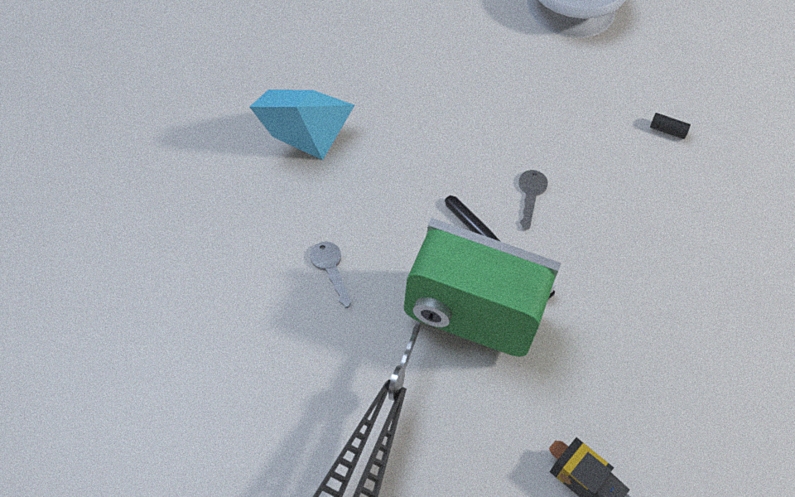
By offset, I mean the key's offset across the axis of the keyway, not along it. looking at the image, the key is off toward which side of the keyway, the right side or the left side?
the left side
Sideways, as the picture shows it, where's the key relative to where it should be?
Too far left
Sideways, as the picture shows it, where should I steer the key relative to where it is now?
Further right
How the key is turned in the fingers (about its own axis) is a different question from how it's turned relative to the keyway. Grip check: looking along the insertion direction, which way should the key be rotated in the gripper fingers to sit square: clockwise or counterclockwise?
Clockwise
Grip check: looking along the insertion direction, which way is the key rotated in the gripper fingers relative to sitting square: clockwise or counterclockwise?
Counterclockwise
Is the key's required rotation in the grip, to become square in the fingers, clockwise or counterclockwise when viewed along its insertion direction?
Clockwise
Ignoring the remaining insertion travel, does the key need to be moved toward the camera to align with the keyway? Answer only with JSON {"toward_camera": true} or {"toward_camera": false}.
{"toward_camera": true}
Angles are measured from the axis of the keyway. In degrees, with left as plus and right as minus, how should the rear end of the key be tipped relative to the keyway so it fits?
+3°
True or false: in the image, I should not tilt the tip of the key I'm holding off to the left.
True
